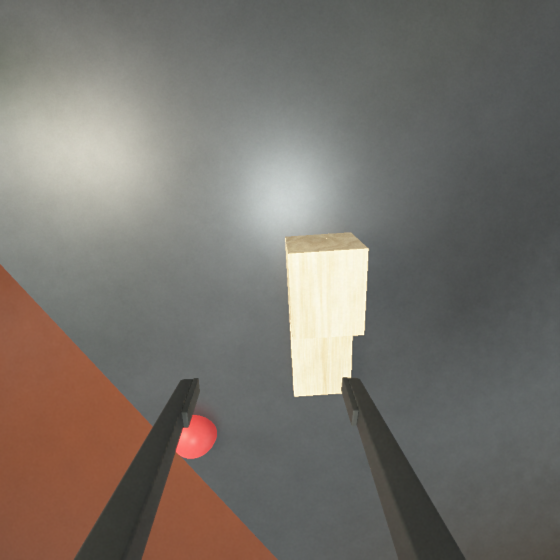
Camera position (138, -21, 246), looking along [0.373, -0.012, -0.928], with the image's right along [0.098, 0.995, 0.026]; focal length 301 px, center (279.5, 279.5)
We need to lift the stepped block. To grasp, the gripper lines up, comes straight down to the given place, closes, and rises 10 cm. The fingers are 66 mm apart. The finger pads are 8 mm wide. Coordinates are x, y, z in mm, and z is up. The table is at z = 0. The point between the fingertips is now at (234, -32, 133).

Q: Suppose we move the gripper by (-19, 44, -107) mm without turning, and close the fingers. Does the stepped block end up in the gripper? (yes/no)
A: yes

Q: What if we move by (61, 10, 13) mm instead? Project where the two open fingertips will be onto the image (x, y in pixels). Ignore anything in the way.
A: (238, 498) and (370, 496)

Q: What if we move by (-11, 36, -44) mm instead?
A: (274, 311) and (386, 311)
